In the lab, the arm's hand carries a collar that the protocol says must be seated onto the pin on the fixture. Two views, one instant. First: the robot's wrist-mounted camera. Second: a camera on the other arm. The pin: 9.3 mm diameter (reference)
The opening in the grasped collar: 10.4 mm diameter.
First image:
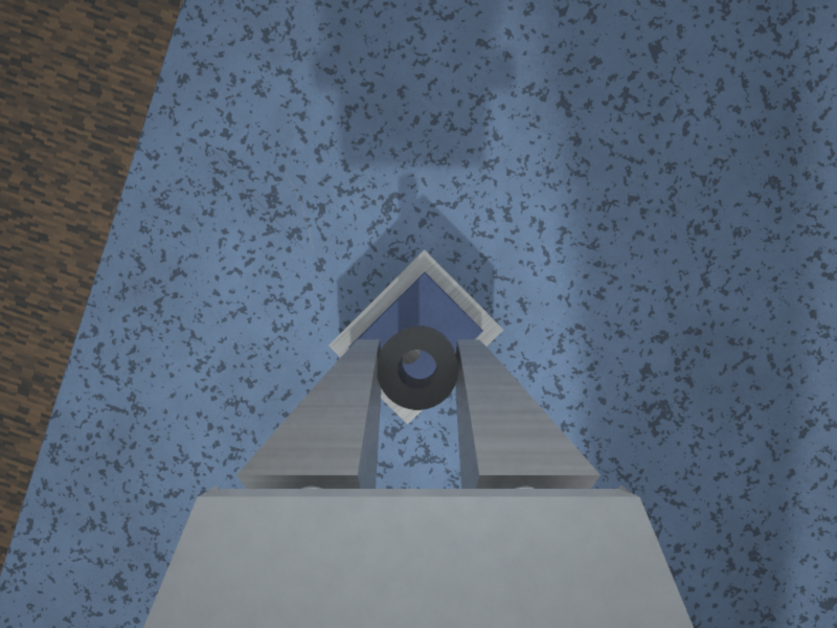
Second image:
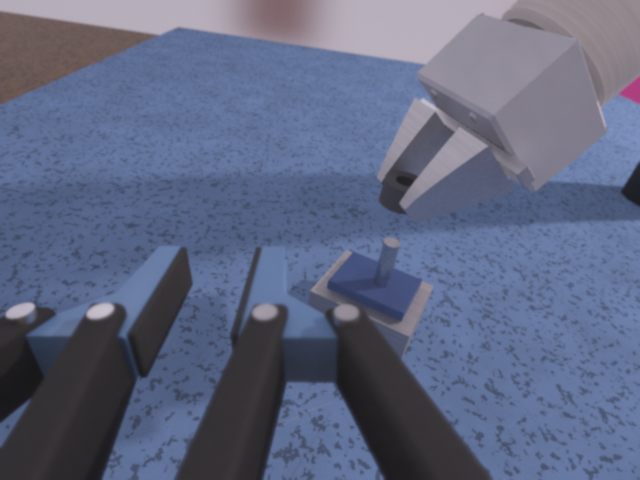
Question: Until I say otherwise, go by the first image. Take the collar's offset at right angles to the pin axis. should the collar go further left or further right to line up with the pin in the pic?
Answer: further left

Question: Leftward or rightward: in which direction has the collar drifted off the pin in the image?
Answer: Rightward

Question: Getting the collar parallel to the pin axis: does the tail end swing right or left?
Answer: right

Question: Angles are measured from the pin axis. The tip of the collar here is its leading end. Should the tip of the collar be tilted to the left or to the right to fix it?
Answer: The tip should be tilted to the left.

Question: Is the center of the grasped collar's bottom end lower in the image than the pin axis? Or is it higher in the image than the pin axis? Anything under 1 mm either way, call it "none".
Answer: none
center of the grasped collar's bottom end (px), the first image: (419, 361)
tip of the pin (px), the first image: (407, 351)
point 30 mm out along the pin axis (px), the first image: (404, 364)
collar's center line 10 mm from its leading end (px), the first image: (417, 367)
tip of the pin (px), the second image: (392, 242)
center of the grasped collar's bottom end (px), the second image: (398, 203)
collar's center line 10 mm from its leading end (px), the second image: (404, 186)
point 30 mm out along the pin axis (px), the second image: (405, 194)
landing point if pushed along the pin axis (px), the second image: (389, 237)
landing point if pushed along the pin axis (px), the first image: (419, 351)
